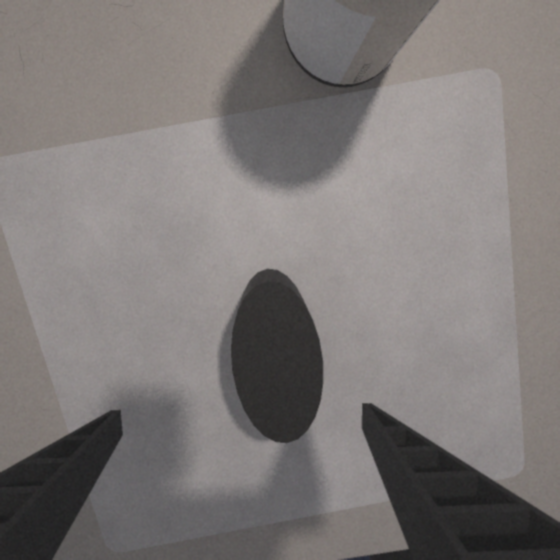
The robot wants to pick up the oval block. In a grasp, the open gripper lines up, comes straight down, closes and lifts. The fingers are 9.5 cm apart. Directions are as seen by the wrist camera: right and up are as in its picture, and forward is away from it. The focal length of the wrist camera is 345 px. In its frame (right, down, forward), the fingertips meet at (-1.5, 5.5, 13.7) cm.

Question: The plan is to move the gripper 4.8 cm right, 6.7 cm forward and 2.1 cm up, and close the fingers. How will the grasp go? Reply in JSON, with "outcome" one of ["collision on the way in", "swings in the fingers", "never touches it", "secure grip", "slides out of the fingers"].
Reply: {"outcome": "collision on the way in"}

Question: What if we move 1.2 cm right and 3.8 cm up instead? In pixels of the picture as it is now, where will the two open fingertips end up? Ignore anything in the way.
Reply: (152, 325) and (391, 321)

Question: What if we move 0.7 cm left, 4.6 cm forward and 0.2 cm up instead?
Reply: (148, 383) and (327, 378)

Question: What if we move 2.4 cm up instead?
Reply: (121, 362) and (361, 356)
